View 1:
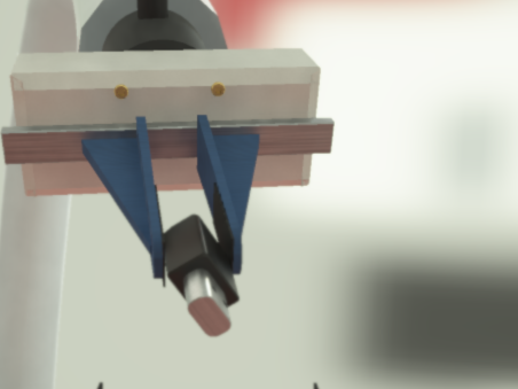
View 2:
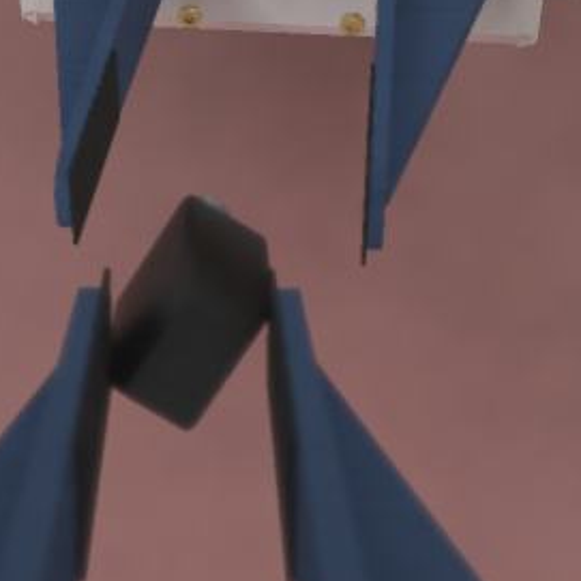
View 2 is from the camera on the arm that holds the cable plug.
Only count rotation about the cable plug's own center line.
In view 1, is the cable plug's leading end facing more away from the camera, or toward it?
toward
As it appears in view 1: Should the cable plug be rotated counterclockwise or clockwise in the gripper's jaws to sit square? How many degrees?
clockwise, 32°
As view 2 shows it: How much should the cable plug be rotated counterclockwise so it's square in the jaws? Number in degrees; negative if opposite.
+32
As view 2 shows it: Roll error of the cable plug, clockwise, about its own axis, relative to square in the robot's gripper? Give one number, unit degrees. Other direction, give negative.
+32
